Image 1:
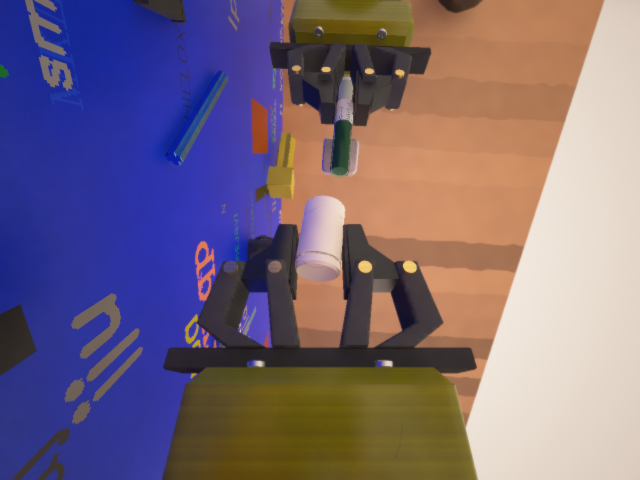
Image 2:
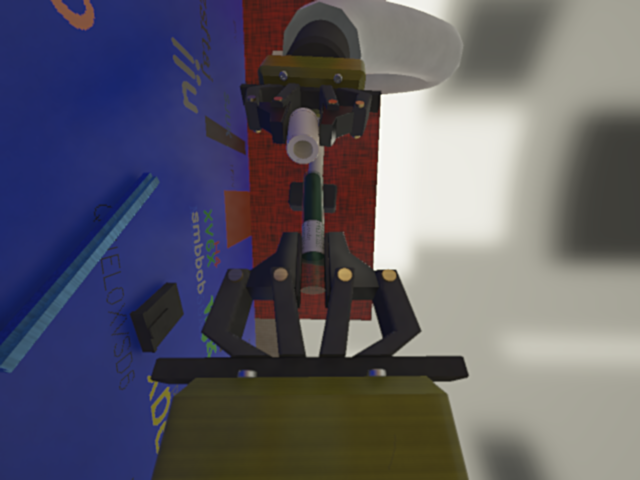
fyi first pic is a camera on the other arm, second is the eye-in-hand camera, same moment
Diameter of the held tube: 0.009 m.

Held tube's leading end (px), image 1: (339, 172)
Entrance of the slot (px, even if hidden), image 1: (324, 208)
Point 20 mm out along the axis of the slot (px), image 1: (329, 175)
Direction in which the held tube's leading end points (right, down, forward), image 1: [-0.10, 0.93, -0.36]
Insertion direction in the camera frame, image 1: [-0.11, 0.84, -0.53]
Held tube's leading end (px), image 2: (312, 176)
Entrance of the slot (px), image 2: (303, 149)
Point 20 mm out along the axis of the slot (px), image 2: (302, 173)
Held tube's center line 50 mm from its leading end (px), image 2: (313, 277)
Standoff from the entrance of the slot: 20.3 mm
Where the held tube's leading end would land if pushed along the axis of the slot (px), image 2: (312, 152)
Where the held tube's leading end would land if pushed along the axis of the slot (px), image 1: (336, 206)

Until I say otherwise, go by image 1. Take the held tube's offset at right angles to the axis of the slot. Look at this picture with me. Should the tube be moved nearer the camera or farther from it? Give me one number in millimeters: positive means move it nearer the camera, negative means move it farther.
-2.0 mm

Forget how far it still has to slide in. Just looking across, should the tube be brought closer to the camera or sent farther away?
farther away

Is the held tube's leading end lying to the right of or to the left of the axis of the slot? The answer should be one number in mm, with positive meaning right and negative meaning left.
4.6

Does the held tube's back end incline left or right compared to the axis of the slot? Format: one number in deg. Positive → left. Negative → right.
1

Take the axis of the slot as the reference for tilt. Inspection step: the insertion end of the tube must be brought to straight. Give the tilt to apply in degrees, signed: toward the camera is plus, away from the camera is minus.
11°

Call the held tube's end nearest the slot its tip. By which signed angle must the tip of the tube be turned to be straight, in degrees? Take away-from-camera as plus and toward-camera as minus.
-11°

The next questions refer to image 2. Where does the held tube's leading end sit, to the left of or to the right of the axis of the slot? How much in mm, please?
Right, 4.7 mm

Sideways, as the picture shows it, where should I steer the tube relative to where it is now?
Further left
